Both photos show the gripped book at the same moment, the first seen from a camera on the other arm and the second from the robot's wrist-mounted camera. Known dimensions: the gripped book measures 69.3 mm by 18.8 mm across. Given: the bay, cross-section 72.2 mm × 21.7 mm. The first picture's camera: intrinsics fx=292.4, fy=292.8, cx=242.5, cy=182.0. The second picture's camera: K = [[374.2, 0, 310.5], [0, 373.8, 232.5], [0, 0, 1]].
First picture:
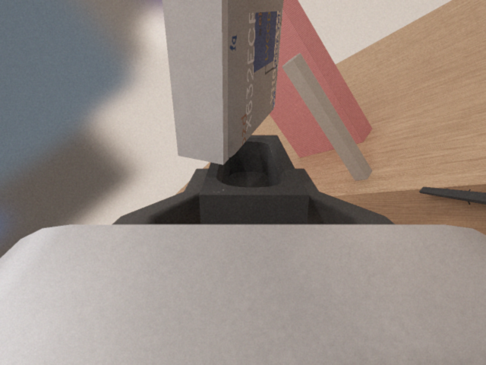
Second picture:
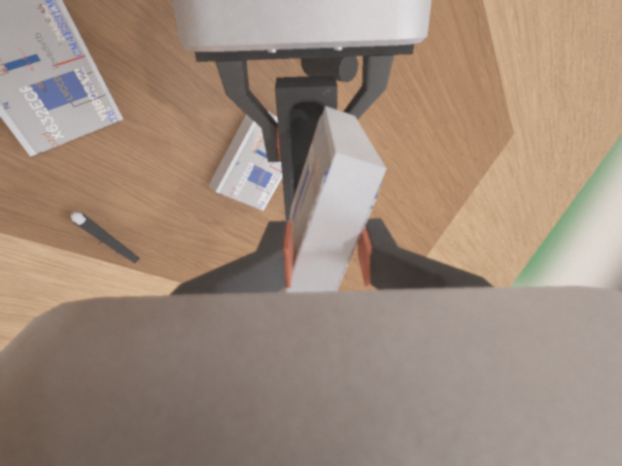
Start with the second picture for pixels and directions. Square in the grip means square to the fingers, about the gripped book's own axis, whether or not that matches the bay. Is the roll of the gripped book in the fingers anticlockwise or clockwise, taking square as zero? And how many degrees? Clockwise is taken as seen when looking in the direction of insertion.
19° clockwise
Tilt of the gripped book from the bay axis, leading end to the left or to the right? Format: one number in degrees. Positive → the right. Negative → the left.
1
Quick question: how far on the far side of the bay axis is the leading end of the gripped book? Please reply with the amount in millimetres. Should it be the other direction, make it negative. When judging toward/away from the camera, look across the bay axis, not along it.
-0.9
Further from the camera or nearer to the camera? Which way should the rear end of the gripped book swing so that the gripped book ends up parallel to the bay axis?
further
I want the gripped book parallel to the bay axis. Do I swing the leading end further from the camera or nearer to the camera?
nearer
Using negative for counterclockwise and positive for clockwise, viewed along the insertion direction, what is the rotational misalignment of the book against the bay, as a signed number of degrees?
+19°
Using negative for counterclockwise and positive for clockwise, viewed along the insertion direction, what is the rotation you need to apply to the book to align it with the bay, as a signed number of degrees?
-19°
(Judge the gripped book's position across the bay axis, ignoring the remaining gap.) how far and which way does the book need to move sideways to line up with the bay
5.8 mm left
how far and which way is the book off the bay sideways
5.8 mm right
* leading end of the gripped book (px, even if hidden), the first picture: (236, 125)
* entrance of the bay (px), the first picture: (249, 155)
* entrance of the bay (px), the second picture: (309, 162)
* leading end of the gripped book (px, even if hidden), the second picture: (319, 170)
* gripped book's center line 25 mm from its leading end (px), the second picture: (320, 185)
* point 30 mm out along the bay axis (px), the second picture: (310, 187)
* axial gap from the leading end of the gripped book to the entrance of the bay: 13.7 mm
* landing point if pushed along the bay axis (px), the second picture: (318, 159)
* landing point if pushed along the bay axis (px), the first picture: (236, 156)
